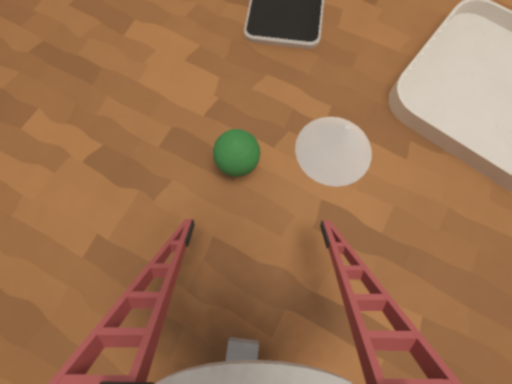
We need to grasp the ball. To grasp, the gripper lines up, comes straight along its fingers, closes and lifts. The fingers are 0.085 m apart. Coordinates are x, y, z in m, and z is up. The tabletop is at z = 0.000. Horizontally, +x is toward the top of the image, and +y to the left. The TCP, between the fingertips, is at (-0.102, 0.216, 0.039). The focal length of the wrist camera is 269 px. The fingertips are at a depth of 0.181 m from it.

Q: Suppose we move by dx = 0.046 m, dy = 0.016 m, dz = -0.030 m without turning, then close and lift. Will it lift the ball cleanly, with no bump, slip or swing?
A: No.

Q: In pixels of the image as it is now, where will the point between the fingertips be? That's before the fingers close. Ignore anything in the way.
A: (237, 173)
